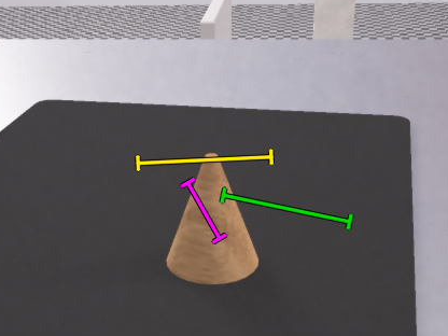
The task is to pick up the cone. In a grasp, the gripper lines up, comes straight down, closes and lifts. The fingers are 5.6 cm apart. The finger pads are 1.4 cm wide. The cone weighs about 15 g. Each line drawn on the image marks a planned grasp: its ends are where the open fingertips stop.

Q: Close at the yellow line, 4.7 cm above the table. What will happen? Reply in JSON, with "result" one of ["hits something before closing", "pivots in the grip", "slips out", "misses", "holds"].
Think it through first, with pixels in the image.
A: Open fingertips: (138, 163) and (271, 156)
Way in: clear.
The fingers overlap it by 0.3 cm from their tips.
Width at the pads: 0.7 cm
Once gripped, the pads press on it about 20° from head-on.
Weight: about 15 g
Center of mass: (212, 231), 0.0 cm horizontally from the middle of where it's gripped
The pads can hold that.
Answer: {"result": "holds"}
